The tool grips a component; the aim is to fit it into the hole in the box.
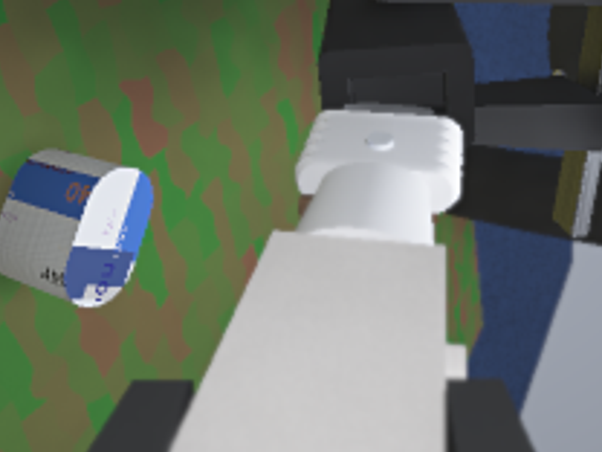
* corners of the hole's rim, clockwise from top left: (350, 79), (445, 73), (447, 120), (354, 126)
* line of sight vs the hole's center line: 24°
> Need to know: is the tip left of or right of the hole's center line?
left
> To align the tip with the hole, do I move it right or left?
right
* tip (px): (391, 113)
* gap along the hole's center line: 4 mm
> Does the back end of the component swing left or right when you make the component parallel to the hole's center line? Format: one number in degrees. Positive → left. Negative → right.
-8
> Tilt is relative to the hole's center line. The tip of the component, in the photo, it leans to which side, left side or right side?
right
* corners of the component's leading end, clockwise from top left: (369, 102), (413, 105), (412, 123), (370, 121)
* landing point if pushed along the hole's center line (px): (390, 104)
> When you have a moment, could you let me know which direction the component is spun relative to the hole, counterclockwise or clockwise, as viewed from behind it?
Clockwise
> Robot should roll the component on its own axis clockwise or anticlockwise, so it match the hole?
anticlockwise
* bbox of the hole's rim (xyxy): [350, 73, 447, 126]
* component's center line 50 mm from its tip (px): (350, 302)
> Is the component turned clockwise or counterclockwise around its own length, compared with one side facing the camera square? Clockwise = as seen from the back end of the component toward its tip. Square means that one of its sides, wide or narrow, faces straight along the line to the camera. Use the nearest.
counterclockwise
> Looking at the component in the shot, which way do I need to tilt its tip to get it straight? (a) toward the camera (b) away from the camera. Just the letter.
b
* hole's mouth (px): (399, 100)
